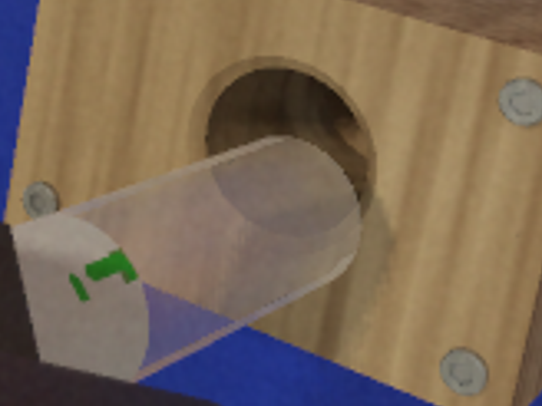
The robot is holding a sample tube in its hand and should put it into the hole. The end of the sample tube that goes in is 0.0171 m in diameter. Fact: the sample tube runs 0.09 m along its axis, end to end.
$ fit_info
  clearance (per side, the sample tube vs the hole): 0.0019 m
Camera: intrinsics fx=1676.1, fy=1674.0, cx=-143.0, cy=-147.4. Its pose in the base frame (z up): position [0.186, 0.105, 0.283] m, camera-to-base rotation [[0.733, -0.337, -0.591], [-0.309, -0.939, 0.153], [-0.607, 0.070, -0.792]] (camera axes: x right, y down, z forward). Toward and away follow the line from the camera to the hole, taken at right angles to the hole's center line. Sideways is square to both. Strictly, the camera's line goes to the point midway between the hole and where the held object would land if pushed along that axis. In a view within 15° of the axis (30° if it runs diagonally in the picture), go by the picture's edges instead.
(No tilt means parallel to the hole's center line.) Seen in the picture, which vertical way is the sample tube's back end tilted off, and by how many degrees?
Up, 4°
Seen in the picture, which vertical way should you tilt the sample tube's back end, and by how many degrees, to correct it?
Down, 4°
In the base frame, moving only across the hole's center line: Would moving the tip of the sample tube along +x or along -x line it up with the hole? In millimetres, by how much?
-x, 5.5 mm
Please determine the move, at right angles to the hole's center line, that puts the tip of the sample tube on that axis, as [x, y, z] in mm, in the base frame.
[-5.5, 5.1, 0.0]
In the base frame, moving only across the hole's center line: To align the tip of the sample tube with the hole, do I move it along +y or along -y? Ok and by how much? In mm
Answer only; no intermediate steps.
+y, 5.1 mm
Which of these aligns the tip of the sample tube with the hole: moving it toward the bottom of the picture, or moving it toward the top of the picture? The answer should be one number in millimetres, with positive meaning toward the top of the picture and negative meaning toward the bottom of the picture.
+6.2
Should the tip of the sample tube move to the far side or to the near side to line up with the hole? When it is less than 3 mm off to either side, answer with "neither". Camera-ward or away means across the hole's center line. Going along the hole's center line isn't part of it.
far side
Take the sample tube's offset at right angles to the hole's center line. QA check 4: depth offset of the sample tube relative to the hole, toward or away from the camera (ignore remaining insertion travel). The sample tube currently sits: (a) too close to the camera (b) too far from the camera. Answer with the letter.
a
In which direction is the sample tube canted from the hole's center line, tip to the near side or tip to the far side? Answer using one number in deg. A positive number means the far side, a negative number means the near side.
-3
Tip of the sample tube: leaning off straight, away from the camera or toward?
Toward
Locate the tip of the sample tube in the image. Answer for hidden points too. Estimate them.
[293, 210]
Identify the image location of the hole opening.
[278, 155]
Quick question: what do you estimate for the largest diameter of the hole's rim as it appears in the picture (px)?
179 px
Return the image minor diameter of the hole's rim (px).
153 px
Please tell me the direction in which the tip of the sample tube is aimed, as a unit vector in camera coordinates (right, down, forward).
[0.66, -0.04, 0.75]
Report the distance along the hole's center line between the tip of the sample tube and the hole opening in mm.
12.0 mm
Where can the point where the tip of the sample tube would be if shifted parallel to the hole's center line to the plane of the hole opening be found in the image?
[334, 186]
